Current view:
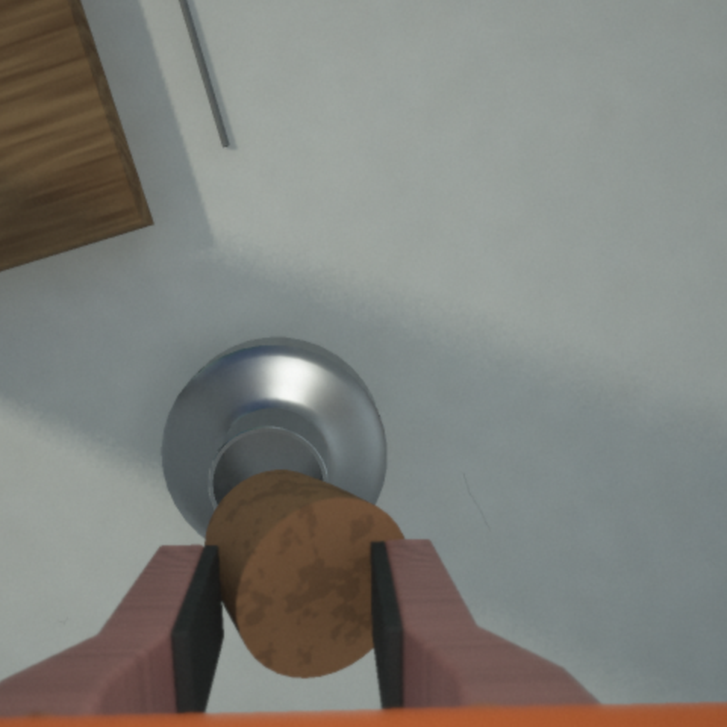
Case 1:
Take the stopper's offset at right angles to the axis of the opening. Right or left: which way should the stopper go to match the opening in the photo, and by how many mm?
Left, 3 mm

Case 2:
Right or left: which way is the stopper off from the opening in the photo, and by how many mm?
Right, 3 mm

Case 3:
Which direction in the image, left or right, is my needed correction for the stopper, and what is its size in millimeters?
Left, 3 mm

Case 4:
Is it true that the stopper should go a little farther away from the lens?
Yes

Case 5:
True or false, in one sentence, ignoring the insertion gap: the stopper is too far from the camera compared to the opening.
False, it is not too far from the camera.

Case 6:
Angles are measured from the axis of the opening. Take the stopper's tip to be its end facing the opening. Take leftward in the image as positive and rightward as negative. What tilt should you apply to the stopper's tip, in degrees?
-26.1°

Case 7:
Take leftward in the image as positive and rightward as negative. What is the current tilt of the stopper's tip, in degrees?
26.1°
